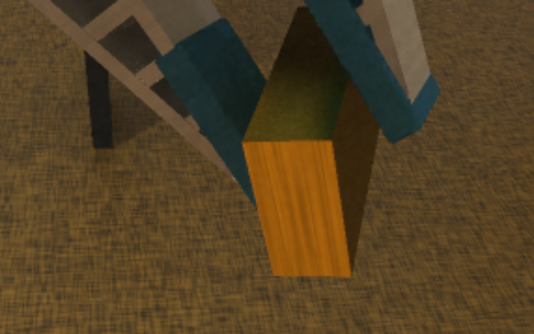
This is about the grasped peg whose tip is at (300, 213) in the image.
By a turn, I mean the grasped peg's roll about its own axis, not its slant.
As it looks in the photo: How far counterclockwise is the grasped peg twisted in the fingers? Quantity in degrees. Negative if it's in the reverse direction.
-29.1
